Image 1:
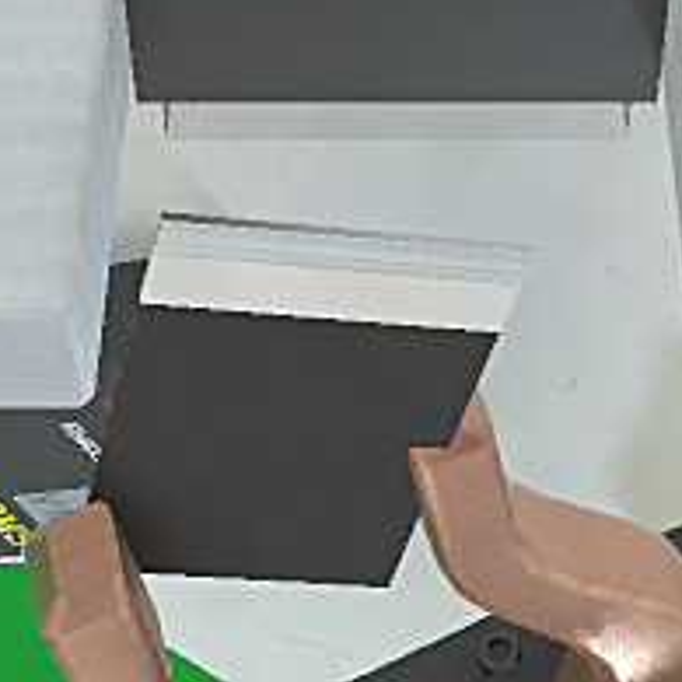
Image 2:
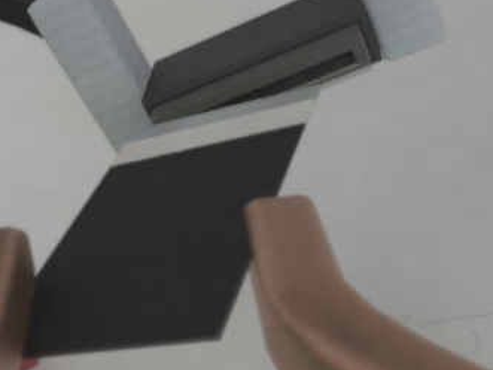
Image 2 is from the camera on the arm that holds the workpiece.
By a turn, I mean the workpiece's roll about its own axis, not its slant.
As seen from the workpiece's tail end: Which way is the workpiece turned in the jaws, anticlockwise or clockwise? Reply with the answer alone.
anticlockwise
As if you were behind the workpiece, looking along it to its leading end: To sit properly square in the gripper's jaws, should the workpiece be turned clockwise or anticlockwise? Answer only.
clockwise
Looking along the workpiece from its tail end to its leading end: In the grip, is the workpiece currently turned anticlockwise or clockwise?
anticlockwise
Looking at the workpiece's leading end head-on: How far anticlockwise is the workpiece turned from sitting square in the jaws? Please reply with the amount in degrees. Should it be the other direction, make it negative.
-18
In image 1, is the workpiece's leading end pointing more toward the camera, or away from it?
toward
